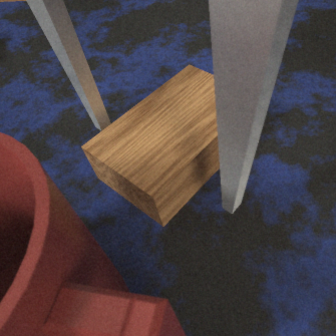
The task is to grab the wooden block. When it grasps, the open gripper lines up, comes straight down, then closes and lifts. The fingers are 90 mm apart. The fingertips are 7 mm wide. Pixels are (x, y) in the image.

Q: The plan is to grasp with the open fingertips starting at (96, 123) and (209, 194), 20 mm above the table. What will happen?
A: It's held firmly, and lifts cleanly.
